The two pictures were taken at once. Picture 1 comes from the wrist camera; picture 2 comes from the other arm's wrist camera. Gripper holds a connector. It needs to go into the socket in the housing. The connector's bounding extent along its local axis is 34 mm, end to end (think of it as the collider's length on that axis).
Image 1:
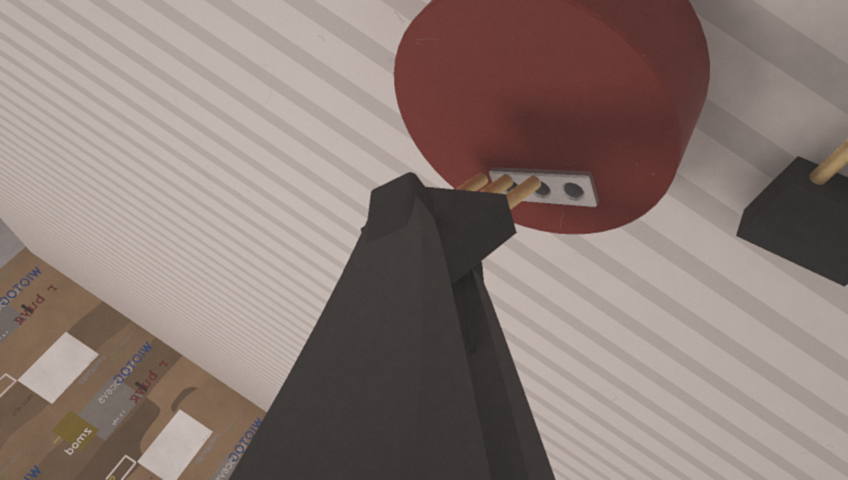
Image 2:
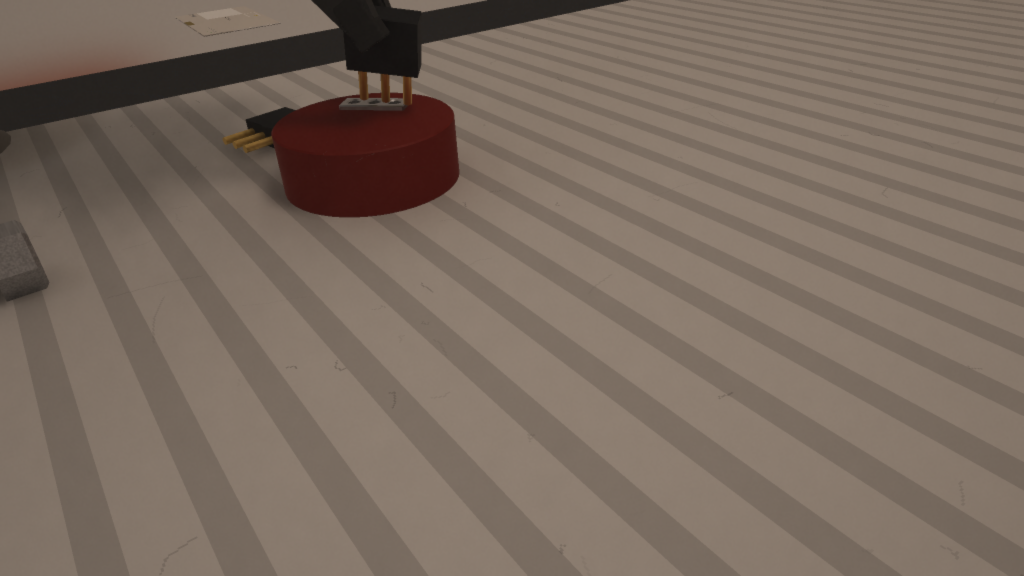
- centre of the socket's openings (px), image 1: (539, 189)
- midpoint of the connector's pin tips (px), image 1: (507, 180)
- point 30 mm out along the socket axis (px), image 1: (482, 288)
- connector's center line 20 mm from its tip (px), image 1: (449, 221)
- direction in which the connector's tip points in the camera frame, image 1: [0.70, -0.50, 0.50]
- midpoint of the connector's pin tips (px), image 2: (385, 100)
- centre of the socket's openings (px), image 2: (374, 101)
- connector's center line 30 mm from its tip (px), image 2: (382, 23)
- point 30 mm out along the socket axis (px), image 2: (361, 18)
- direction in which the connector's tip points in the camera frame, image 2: [-0.10, 0.66, 0.74]
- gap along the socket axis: 1.8 mm
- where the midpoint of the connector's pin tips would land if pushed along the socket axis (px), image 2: (386, 105)
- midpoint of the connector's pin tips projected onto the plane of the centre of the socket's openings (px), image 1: (511, 174)
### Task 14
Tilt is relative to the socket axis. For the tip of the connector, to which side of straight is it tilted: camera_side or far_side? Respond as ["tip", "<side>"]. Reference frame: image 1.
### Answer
["tip", "far_side"]
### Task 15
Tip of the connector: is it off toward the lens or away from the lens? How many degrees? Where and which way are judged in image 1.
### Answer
Away from the lens, 4.8°
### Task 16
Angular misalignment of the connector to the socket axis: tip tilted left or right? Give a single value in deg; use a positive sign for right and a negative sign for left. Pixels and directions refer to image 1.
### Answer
17.0
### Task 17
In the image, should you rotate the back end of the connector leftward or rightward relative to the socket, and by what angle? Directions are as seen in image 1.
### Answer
Rightward, 17.0°
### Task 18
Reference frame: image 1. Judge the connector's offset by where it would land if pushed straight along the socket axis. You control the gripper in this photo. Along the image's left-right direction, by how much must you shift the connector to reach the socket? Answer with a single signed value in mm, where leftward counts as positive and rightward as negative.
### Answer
-7.5 mm
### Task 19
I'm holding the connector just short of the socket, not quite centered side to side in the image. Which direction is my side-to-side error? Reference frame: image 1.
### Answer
Leftward.
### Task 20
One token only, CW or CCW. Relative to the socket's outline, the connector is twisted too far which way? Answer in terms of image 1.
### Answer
CCW
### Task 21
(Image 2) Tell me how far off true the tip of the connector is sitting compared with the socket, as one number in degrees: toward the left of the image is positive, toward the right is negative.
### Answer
4.7°
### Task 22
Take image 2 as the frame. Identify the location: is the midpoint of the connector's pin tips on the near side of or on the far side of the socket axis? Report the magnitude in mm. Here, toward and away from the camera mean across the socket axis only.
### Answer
near side, 6.1 mm
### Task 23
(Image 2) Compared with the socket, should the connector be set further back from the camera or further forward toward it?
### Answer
Further back
